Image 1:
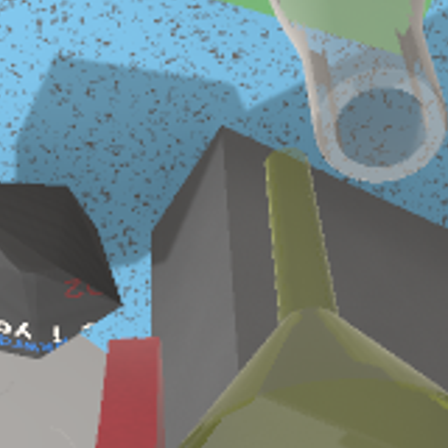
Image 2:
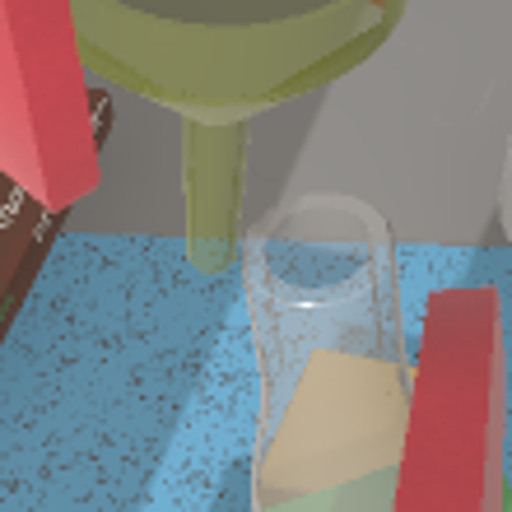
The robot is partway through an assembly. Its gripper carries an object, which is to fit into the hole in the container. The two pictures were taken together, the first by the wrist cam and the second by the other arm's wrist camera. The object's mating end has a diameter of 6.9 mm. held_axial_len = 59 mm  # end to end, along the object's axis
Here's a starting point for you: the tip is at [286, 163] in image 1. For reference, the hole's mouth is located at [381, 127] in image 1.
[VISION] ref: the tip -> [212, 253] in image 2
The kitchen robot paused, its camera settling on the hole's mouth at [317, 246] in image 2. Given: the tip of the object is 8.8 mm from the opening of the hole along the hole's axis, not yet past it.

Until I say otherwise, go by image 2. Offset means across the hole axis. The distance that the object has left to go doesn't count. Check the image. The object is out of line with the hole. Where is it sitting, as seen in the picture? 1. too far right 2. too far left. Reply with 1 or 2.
2
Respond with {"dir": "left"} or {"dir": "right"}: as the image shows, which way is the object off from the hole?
{"dir": "left"}
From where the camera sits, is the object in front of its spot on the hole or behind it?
in front
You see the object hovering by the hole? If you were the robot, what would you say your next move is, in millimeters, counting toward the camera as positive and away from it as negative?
-6.3 mm
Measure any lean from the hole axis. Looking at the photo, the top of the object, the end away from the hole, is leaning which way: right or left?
right
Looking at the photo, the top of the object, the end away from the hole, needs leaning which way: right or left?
left
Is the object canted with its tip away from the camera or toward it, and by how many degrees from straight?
Tip away from the camera, 9°
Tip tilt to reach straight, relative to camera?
9° toward the camera.
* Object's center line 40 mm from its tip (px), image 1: [322, 415]
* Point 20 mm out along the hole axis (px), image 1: [402, 212]
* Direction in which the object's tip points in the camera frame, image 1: [-0.06, -0.66, 0.75]
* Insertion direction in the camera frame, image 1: [-0.03, -0.50, 0.86]
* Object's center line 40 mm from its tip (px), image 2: [219, 18]
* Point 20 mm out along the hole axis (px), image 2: [302, 124]
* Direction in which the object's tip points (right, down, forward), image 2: [-0.15, 0.67, 0.72]
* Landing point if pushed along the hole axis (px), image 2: [221, 305]
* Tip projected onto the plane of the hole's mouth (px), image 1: [281, 127]
